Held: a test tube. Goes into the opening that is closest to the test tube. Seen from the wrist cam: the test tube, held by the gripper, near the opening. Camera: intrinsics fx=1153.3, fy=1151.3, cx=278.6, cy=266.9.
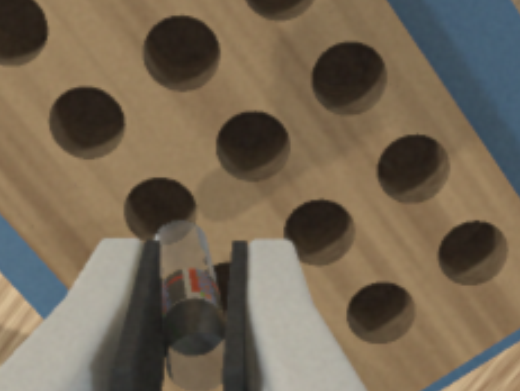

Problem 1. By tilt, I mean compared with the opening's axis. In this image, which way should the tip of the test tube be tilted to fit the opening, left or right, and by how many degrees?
Right, 5 degrees

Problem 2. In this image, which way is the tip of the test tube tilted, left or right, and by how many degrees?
Left, 5 degrees

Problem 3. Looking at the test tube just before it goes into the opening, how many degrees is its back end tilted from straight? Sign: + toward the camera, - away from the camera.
+2°

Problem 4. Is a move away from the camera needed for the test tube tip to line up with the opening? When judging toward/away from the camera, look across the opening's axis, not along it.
no

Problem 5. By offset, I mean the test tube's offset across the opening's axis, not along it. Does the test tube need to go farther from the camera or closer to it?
Closer to the camera, by 1.9 mm.

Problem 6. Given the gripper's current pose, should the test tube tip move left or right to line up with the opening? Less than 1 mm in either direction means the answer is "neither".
left

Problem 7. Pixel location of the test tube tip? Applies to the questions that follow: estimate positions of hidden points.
[180, 243]

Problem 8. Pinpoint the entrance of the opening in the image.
[160, 211]

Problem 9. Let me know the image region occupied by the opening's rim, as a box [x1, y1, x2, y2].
[123, 177, 197, 245]

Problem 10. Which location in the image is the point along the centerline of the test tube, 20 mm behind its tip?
[189, 296]

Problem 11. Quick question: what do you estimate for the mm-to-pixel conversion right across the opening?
6.3

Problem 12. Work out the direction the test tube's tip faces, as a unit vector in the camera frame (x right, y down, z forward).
[-0.14, -0.39, 0.91]

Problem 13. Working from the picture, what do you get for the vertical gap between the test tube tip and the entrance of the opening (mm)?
7.8

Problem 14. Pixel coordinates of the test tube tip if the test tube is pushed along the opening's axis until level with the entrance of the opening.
[181, 224]

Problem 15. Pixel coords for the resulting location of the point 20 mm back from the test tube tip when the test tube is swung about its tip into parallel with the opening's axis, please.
[177, 299]
